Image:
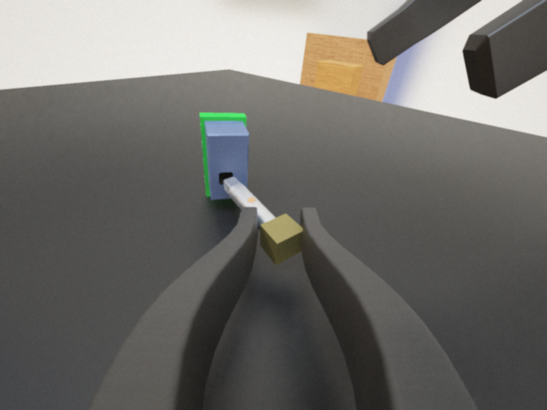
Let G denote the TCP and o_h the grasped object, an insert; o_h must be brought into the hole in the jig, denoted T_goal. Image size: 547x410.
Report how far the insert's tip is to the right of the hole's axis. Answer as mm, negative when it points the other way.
1.4

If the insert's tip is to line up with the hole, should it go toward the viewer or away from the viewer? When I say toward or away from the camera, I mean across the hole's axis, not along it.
toward

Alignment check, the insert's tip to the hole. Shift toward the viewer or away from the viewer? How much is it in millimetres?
toward, 1.5 mm

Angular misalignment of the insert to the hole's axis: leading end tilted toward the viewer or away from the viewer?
toward

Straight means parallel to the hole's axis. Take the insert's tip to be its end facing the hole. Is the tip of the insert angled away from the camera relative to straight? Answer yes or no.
no

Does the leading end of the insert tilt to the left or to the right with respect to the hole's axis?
left

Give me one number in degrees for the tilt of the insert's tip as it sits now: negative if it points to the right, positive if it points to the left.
+19°
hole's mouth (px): [226, 178]
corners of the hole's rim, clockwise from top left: [218, 172], [233, 171], [233, 184], [219, 184]
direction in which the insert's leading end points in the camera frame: [-0.57, -0.54, 0.62]
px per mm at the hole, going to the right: 1.6
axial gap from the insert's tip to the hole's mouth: 4.0 mm
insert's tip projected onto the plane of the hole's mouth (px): [228, 179]
